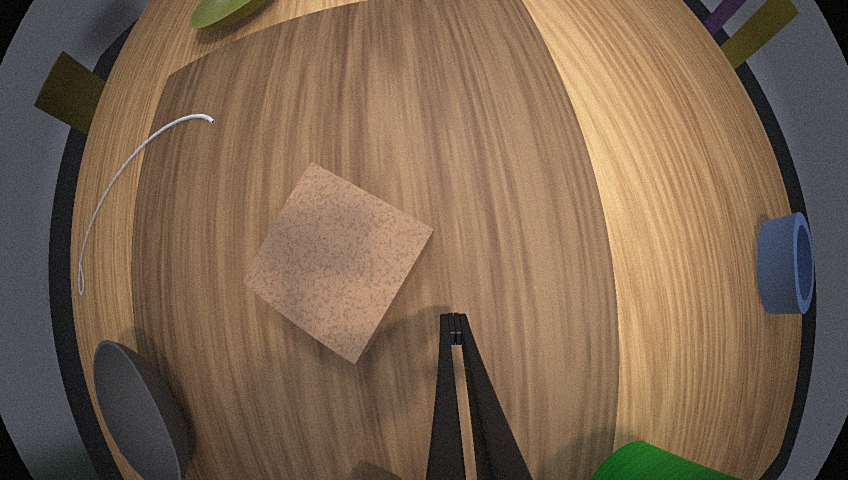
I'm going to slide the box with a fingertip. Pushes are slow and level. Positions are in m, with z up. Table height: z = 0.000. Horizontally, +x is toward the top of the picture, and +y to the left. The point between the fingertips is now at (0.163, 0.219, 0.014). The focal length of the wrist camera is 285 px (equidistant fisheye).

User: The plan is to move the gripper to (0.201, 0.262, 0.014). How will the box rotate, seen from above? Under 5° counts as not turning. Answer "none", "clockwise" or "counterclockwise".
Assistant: counterclockwise
